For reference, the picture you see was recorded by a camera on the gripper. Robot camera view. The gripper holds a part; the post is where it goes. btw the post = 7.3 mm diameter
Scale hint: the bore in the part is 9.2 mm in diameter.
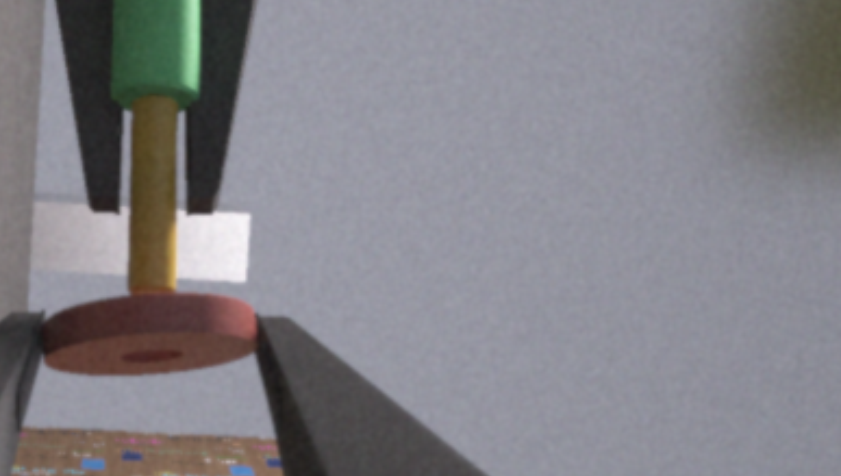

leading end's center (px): [148, 319]
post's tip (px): [151, 295]
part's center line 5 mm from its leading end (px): [150, 353]
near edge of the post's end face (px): [151, 291]
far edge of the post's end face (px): [151, 298]
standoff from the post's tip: 4 mm
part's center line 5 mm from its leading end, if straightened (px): [147, 354]
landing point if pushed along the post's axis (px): [148, 291]
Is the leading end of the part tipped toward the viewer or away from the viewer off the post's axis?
away
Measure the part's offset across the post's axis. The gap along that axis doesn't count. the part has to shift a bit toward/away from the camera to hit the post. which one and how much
away, 3 mm
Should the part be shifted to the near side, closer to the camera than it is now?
No
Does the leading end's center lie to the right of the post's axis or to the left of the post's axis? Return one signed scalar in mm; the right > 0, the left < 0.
0
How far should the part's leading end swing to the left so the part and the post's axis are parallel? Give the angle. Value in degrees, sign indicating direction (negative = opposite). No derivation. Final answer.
-5
